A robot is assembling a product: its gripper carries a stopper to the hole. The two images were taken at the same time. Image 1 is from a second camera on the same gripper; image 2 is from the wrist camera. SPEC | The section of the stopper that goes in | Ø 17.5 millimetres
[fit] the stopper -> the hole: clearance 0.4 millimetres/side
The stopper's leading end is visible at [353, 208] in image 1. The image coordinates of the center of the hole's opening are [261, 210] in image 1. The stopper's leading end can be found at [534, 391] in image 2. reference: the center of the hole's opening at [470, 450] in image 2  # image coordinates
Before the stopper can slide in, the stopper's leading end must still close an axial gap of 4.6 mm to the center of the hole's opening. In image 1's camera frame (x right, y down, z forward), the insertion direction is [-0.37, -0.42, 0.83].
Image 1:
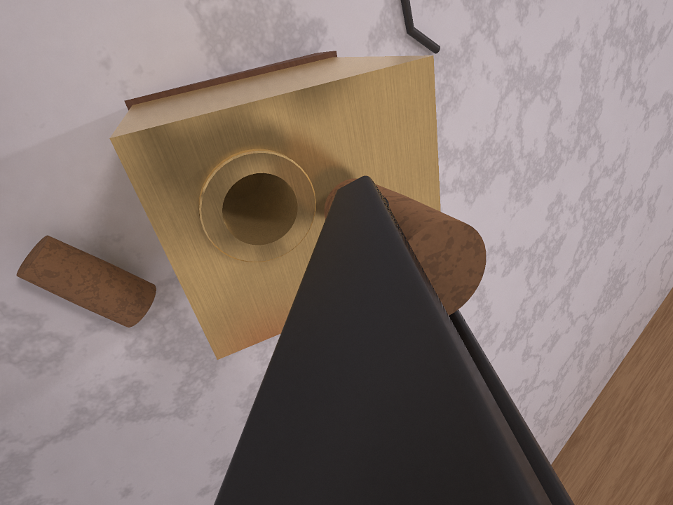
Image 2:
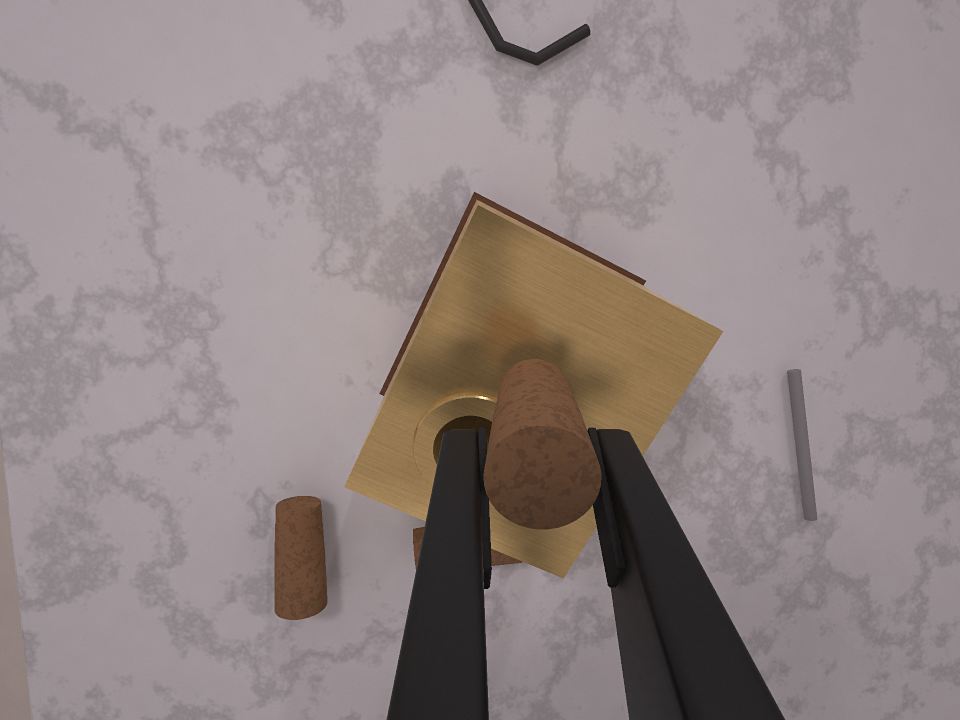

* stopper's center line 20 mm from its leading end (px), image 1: [388, 235]
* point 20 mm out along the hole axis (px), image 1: [282, 243]
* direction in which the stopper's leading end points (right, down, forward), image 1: [-0.33, -0.38, 0.87]
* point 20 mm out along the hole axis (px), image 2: [469, 494]
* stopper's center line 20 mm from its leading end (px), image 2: [537, 428]
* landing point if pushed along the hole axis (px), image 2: [531, 384]
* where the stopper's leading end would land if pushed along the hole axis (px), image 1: [345, 202]
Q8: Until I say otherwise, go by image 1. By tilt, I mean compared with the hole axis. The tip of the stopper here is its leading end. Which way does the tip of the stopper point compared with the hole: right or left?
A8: Right
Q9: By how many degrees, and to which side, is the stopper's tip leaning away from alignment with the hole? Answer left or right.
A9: 3 degrees, right
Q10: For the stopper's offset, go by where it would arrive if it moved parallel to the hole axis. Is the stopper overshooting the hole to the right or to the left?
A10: right
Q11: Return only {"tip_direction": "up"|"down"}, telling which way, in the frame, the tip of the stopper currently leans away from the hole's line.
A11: {"tip_direction": "down"}
